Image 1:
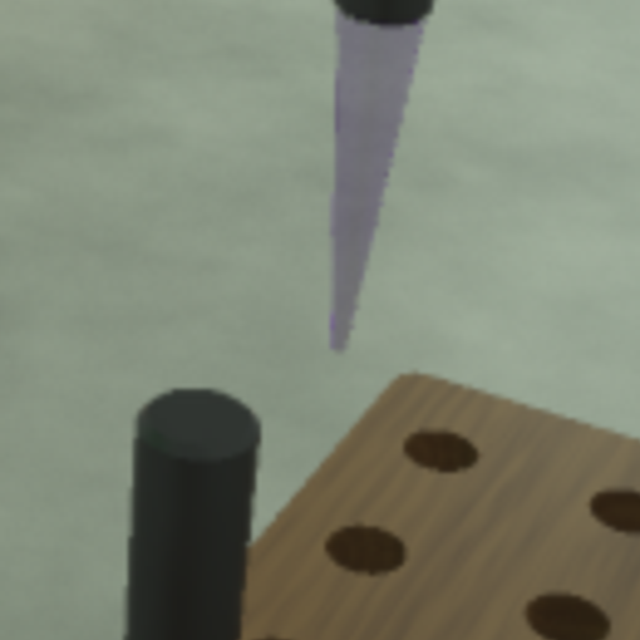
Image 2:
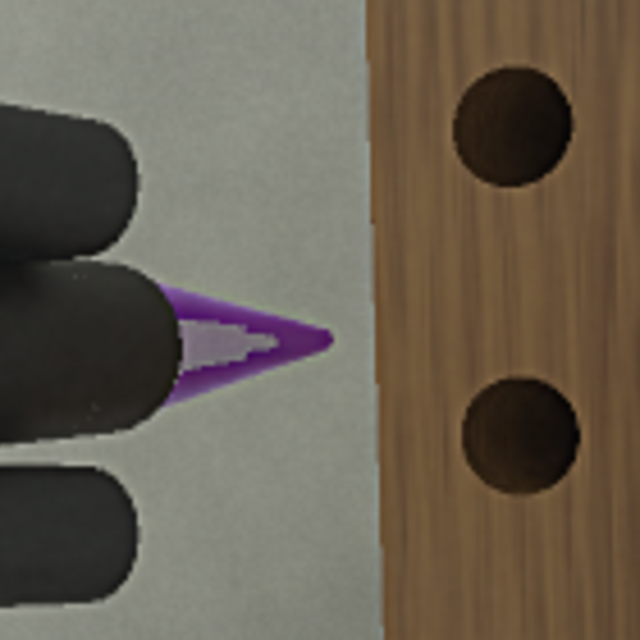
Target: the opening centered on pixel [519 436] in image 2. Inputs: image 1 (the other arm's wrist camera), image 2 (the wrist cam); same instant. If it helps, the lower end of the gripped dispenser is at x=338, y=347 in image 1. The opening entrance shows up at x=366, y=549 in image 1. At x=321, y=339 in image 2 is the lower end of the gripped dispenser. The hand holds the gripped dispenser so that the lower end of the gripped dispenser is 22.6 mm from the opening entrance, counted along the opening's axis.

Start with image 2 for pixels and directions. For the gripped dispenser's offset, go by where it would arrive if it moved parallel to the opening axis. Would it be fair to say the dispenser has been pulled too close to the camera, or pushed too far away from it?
pushed
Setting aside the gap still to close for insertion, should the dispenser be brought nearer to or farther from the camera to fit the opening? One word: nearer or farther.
nearer
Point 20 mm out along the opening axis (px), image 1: x=385, y=422
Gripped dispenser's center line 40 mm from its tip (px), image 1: x=377, y=49
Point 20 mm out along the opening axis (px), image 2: x=459, y=447
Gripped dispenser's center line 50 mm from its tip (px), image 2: x=74, y=349
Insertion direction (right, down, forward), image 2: [0.46, -0.07, 0.88]
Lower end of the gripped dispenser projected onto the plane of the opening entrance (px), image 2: x=400, y=336
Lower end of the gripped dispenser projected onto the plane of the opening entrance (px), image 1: x=319, y=489
